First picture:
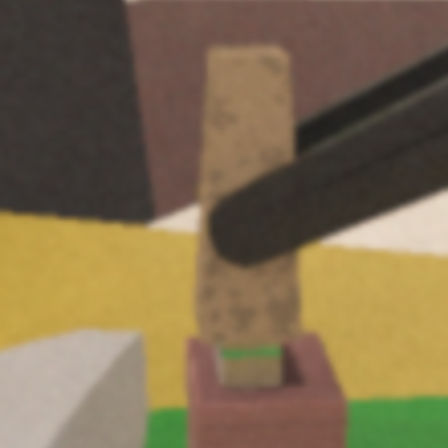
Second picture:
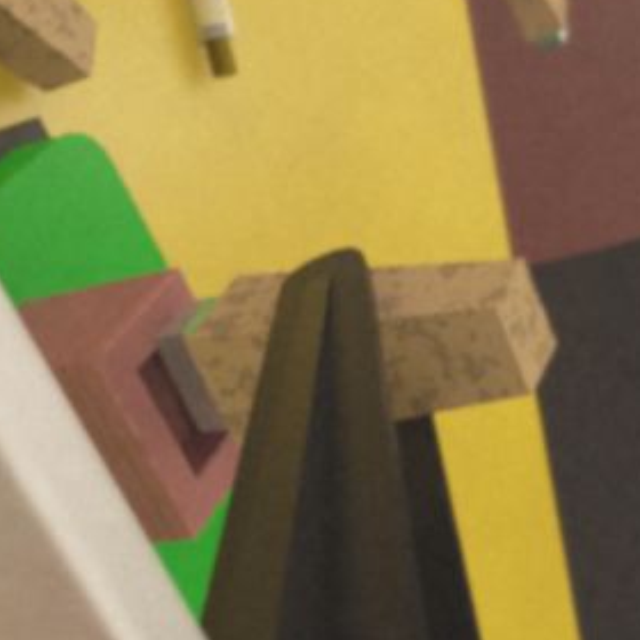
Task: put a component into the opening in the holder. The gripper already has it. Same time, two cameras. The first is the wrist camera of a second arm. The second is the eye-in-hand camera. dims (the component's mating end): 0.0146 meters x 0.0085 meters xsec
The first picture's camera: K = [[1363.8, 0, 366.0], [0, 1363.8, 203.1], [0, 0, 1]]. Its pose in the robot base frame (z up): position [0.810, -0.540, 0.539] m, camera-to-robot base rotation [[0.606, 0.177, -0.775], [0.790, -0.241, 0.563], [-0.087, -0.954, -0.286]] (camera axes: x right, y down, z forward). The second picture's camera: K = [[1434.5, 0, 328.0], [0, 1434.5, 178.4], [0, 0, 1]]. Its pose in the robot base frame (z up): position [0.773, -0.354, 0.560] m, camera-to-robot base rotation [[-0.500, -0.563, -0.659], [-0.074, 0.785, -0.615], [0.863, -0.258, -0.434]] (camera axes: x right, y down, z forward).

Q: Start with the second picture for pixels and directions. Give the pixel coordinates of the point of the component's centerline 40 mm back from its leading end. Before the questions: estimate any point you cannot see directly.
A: (468, 333)
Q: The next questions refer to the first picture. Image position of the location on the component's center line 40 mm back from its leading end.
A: (247, 102)
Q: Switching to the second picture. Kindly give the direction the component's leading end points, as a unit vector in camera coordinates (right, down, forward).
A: [-0.84, 0.16, 0.52]
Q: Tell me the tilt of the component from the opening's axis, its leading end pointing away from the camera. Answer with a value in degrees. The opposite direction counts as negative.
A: -1
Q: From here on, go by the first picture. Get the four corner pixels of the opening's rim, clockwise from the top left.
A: (222, 346), (290, 344), (305, 385), (232, 389)
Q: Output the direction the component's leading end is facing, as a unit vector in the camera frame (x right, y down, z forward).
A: [-0.03, 0.97, 0.22]
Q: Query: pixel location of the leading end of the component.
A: (245, 371)
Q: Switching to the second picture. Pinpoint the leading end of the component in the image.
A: (191, 366)
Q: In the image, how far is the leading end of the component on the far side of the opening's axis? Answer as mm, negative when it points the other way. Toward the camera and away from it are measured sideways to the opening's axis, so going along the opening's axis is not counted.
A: 0.9
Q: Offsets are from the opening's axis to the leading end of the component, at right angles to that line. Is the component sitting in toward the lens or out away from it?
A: out
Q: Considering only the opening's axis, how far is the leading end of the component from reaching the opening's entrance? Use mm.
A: 0.5 mm
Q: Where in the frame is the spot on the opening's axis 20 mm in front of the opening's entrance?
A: (317, 379)
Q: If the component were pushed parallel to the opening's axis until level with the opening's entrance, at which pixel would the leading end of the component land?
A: (188, 367)
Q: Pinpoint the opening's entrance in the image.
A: (188, 399)
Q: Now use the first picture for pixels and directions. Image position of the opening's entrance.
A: (262, 365)
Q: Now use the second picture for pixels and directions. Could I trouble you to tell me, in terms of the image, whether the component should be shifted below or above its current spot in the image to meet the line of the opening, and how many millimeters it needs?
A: Below, 4.1 mm
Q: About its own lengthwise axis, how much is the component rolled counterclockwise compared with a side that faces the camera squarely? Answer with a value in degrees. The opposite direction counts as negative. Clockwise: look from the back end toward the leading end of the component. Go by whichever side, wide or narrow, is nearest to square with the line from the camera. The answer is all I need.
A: 31
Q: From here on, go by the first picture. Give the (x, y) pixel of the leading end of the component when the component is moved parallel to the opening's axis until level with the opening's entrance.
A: (245, 374)
